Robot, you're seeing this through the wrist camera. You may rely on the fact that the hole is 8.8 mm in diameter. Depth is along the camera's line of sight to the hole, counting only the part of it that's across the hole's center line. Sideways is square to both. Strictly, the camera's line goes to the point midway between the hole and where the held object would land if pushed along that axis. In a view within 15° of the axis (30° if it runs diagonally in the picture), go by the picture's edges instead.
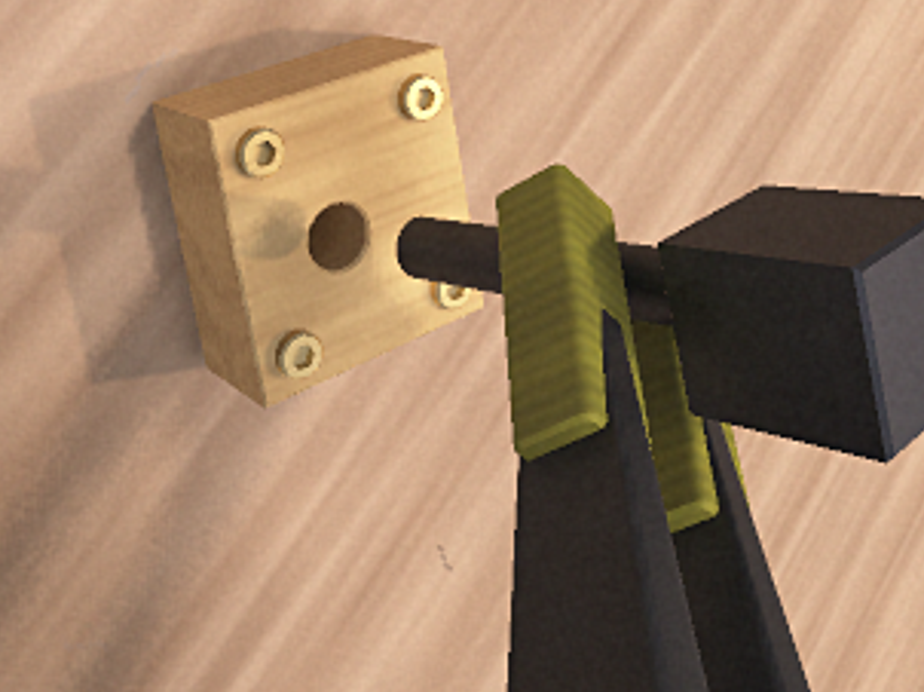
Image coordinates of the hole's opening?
(339, 237)
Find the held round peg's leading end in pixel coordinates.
(417, 246)
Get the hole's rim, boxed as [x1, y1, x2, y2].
[309, 203, 368, 271]
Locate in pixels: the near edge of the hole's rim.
(312, 226)
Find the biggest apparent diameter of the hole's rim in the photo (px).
70 px
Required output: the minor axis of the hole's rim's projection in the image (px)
57 px
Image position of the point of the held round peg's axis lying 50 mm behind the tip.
(764, 301)
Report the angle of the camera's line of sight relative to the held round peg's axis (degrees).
40.1 deg
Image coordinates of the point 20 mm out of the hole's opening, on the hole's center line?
(428, 275)
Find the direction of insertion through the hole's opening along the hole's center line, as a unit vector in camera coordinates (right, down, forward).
[-0.56, -0.08, 0.83]
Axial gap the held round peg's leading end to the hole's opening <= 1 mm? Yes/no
No
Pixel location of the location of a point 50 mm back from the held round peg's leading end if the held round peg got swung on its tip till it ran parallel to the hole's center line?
(732, 373)
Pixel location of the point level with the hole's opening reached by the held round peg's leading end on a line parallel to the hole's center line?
(362, 225)
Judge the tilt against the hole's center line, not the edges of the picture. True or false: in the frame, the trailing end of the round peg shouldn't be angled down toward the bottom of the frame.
False
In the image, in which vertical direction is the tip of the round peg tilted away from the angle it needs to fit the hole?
Down
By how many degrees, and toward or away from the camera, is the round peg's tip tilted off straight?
1.8 degrees, toward the camera.
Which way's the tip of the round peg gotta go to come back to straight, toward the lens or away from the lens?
Away
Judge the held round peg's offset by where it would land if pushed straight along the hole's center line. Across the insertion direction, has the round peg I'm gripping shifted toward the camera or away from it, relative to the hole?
It has shifted away from the camera.
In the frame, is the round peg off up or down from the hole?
up
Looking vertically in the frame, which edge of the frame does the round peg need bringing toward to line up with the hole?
The bottom edge
